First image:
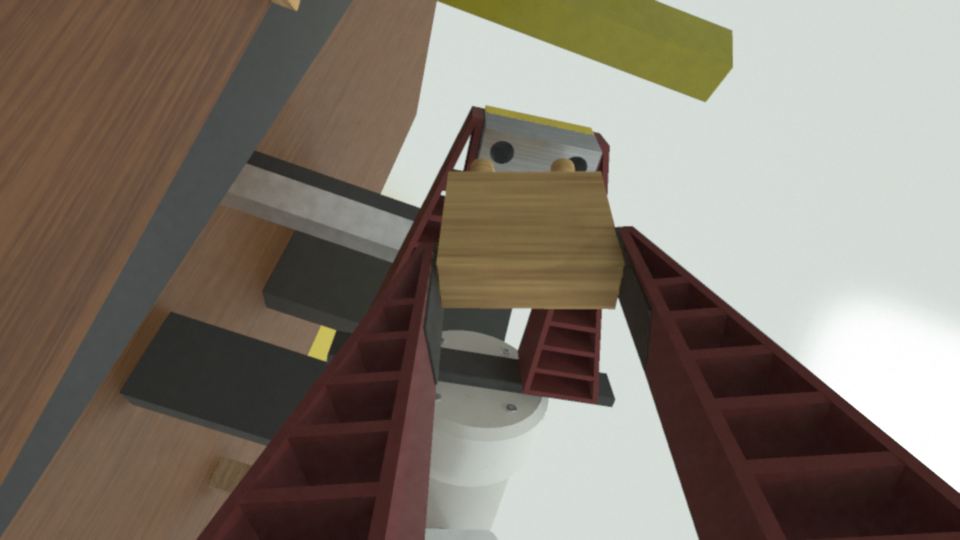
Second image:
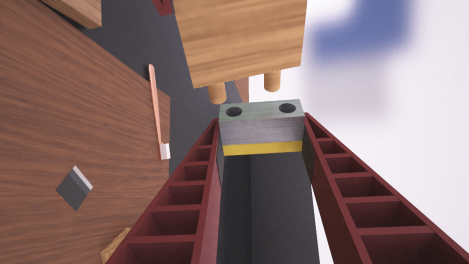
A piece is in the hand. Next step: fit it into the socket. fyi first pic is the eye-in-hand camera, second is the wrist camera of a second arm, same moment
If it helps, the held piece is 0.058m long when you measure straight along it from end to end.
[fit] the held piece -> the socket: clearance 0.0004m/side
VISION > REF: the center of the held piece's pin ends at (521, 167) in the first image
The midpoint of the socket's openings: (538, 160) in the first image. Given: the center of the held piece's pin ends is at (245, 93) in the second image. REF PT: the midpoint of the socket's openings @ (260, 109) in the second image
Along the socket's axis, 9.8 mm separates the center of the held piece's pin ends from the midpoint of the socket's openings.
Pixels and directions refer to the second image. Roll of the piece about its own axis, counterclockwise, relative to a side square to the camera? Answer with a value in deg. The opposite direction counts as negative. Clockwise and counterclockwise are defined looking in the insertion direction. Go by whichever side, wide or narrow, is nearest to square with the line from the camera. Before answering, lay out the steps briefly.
Across its leading end, its midline runs from (210, 101) to (279, 86)
Square to the camera, that would run from (210, 96) to (281, 90)
So it's rolled about 12° counterclockwise
So: 12

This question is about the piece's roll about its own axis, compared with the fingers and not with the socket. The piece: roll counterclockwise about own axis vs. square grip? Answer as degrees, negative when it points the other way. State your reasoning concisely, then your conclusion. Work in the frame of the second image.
Across its leading end, its midline runs from (210, 101) to (279, 86)
Square in the fingers, that would run from (211, 103) to (278, 84)
So it's rolled about 5° clockwise
So: -5

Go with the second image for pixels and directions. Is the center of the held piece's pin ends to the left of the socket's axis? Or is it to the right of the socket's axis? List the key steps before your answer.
Leading end at (245, 93), socket at (260, 109)
Gap along the axis ≈ 9.8 mm
Pushed straight in, it lands at (246, 110)
Its miss has a component of 13.7 px left
Scale that way ≈ 2.0 px/mm
Offset = 13.7 / 2.0 = 6.8 mm
So: Left

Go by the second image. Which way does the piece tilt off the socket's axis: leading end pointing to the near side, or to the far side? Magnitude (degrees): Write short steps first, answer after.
Leading end at (245, 93)
30 mm back along its center line: (241, 34)
If it were straight, that would be at (240, 31)
The difference has a component of 3.2 px to the near side
At about 0.91 px/mm, that's 3.2 / 0.91 = 3.5 mm
Its tail end leans asin(3.5 / 30) = 7° that way, so its leading end points to the far side
So: Far side, 7°

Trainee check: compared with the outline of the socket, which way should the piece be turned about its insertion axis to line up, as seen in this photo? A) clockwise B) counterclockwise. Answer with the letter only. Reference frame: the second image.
A

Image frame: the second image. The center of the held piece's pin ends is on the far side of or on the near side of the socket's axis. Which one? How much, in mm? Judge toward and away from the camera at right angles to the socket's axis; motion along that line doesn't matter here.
Far side, 0.3 mm

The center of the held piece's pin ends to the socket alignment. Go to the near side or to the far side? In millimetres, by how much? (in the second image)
Near side, 0.3 mm

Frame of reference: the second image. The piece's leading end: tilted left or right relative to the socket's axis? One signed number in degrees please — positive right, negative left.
0

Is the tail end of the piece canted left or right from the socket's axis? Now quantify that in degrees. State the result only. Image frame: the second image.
0°
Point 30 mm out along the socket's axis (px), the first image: (547, 201)
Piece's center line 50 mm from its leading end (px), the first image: (527, 267)
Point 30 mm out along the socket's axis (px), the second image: (258, 52)
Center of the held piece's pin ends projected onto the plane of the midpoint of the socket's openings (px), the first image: (520, 155)
